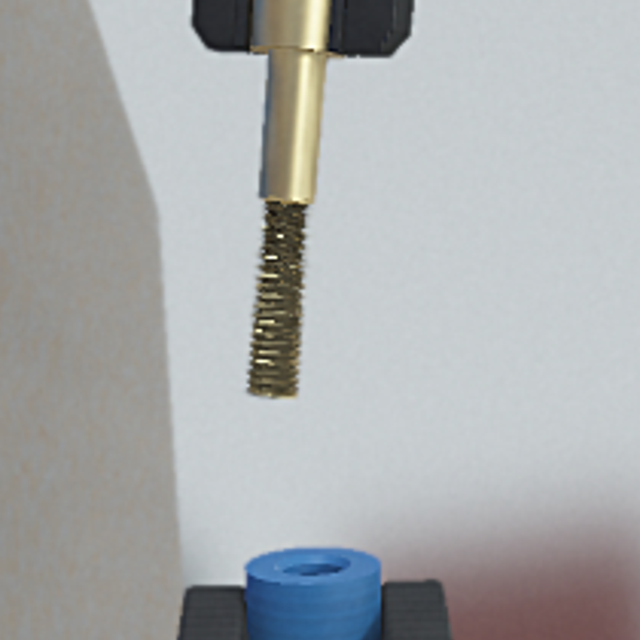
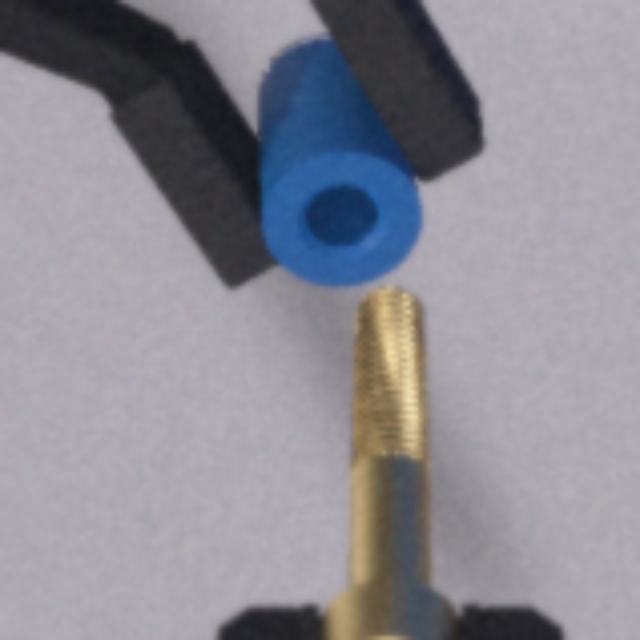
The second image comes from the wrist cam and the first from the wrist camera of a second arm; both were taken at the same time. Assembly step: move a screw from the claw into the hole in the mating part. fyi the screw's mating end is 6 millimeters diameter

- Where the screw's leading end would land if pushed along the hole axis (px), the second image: x=371, y=194
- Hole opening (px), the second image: x=343, y=221
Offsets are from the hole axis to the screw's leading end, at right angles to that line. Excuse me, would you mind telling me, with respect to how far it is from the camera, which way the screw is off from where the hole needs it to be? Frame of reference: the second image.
Too near the camera
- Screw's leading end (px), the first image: x=271, y=394
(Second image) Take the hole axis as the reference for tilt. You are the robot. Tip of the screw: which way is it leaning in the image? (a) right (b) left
a
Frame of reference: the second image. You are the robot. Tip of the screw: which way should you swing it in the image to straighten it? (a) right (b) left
b
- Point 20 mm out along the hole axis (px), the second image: x=359, y=348
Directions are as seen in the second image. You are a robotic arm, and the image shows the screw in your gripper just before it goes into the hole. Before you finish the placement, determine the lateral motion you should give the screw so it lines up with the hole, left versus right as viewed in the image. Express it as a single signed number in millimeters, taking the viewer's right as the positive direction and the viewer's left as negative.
-3.1 mm
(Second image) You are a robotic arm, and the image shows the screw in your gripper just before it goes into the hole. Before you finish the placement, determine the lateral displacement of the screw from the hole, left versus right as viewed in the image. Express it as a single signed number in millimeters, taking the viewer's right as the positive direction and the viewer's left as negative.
+3.1 mm
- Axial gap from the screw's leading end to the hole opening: 19.0 mm
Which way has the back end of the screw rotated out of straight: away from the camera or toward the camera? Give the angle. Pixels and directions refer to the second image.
Away from the camera, 3°
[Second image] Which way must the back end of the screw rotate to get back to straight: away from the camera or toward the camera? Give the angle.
Toward the camera, 3°
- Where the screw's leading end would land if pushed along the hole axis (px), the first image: x=278, y=568
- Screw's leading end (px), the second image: x=390, y=312
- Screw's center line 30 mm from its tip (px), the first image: x=295, y=84
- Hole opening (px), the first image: x=312, y=564
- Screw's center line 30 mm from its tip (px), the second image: x=390, y=592
